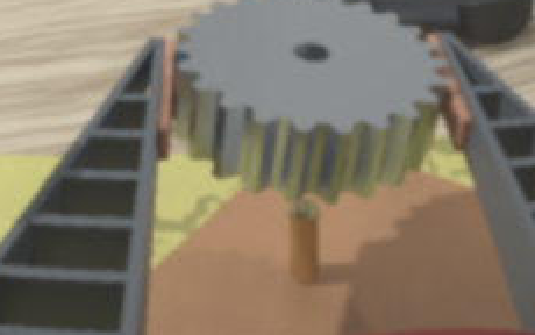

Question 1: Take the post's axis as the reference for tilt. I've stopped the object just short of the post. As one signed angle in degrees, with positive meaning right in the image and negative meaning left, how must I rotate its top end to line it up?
-7.8°
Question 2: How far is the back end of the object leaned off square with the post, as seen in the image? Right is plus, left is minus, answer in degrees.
7.8°
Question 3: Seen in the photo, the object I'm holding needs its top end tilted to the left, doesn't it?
Yes
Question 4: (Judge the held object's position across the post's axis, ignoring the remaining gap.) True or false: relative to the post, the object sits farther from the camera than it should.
False
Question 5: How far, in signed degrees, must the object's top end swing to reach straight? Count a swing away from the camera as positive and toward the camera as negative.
-3.3°
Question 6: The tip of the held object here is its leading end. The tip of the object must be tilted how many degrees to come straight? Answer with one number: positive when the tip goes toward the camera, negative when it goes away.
-3.3°
